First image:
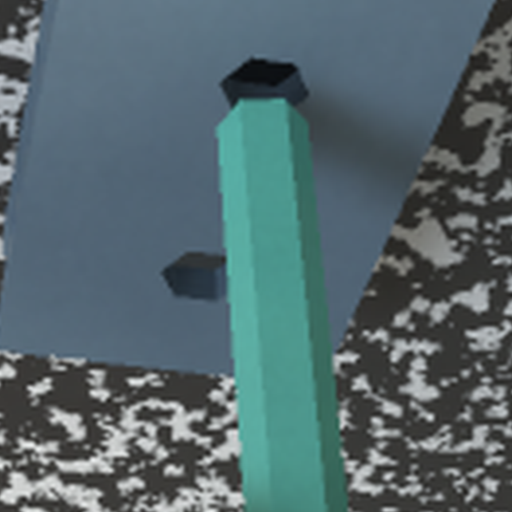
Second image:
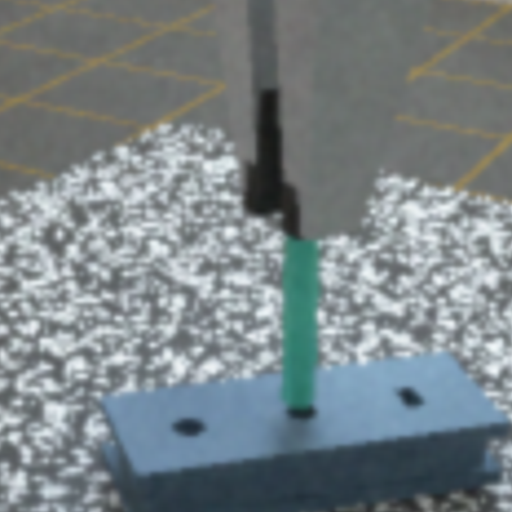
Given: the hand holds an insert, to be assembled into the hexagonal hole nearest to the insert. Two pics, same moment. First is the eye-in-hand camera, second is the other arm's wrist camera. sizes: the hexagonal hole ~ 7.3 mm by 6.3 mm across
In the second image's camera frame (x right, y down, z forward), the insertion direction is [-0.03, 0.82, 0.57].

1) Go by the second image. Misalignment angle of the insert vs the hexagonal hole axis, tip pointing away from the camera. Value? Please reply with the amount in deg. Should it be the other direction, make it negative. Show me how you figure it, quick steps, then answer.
If it were straight, the insert would be seen about 61° from end-on
It's seen about 57° from end-on
Its tail end leans 61 - 57 = 4° toward the camera, so its tip points away from the camera
So: 4
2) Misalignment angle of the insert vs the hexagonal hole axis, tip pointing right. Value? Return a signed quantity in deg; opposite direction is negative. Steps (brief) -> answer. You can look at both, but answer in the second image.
Tip at (298, 399)
30 mm back along its center line: (301, 266)
If it were straight, that would be at (306, 261)
The difference has a component of 4.0 px left
At about 5.2 px/mm, that's 4.0 / 5.2 = 0.8 mm
Its tail end leans asin(0.8 / 30) = 2° that way, so its tip points right
So: 2
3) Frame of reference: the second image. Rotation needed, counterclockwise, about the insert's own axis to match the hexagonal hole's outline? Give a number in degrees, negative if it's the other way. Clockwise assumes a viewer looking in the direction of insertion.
-13
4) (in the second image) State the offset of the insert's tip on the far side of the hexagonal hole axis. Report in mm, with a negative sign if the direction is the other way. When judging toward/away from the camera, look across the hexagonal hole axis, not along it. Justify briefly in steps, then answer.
The second image: tip at (298, 399), hexagonal hole at (301, 411)
The first image: tip at (262, 125), hexagonal hole at (264, 89)
Let g be the gap along the axis, d the offset away from the second image's camera, and s the offset to the right in the second image
s ≈ -0.9 mm
In the second image it looks 2.5 mm out along the axis: 0.87 g + 0.49 d = 2.5
In the first image it looks -0.3 mm across the axis (right is positive): -0.81 d + 0.58 s = -0.3
Solving: g = 3.0 mm, d = -0.3 mm
So: -0.3
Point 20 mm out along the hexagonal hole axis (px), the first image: (271, 290)
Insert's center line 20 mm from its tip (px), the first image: (281, 342)
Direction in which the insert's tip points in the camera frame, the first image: [-0.06, -0.89, 0.45]
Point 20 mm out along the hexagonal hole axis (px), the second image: (307, 323)
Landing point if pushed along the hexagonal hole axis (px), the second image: (297, 412)
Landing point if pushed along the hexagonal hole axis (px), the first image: (261, 97)
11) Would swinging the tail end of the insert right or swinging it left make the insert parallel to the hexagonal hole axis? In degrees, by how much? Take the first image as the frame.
3 deg left
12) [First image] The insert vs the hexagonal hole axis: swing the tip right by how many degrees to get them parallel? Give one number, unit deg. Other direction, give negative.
3
